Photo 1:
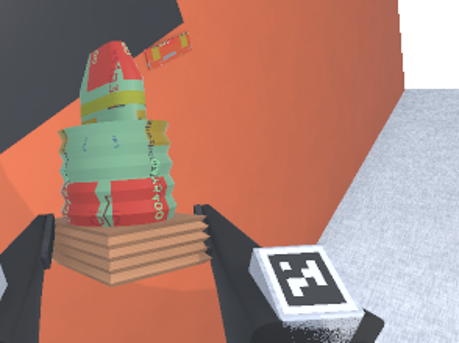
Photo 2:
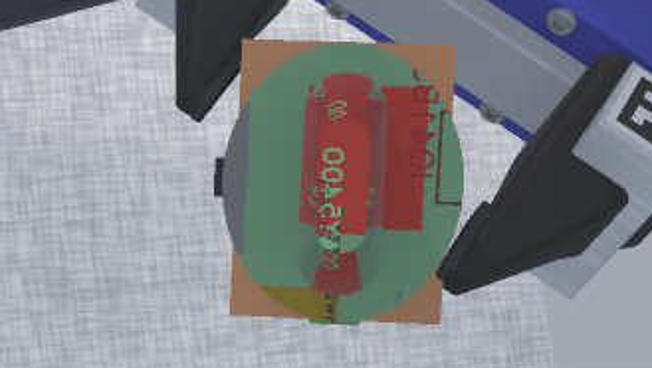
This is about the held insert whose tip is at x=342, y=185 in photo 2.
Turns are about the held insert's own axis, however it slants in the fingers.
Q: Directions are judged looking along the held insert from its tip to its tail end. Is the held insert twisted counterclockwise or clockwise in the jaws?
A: counterclockwise

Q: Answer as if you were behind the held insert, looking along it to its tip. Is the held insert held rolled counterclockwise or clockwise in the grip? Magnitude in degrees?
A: clockwise, 32°

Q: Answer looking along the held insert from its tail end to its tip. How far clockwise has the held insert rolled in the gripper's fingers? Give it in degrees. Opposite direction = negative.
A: 32

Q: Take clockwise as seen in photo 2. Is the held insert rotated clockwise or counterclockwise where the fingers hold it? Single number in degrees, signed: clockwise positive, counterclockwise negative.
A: -32
